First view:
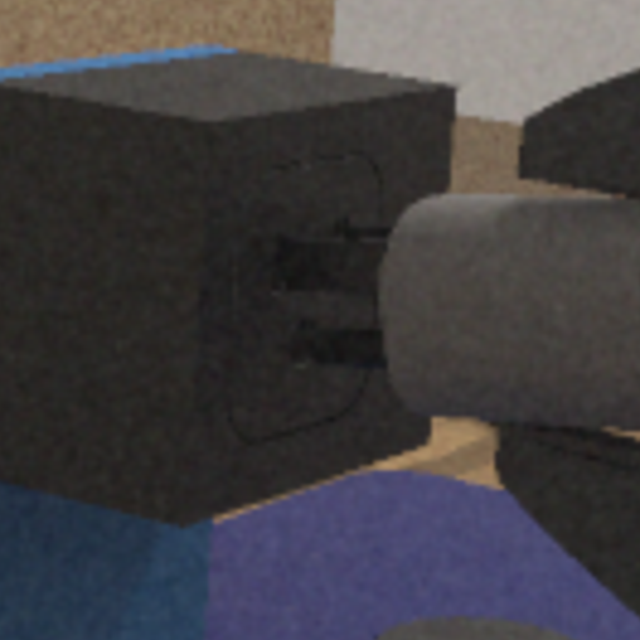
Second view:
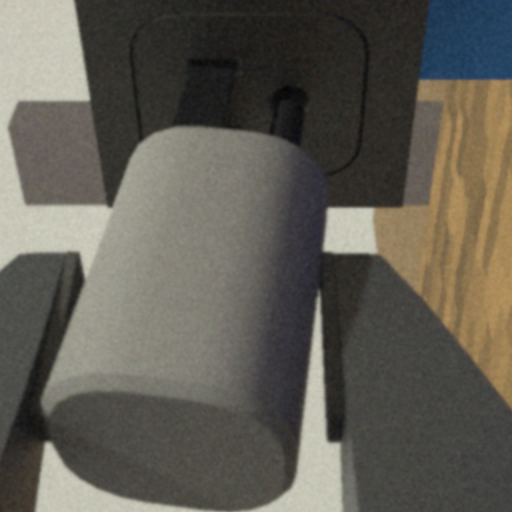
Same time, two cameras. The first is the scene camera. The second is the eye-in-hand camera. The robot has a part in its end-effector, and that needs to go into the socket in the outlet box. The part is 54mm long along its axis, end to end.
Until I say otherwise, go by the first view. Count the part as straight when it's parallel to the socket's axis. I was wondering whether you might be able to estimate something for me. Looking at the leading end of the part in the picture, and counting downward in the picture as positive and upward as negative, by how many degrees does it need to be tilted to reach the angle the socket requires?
-7°

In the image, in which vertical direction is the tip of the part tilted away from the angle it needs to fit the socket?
Down

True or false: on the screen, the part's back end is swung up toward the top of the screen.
True

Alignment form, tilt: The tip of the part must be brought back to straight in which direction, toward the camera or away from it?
The tip must be brought back 4° toward the camera.

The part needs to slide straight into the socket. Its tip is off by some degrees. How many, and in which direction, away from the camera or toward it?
4 degrees, away from the camera.

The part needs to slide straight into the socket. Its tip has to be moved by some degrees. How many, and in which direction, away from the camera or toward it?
4 degrees, toward the camera.
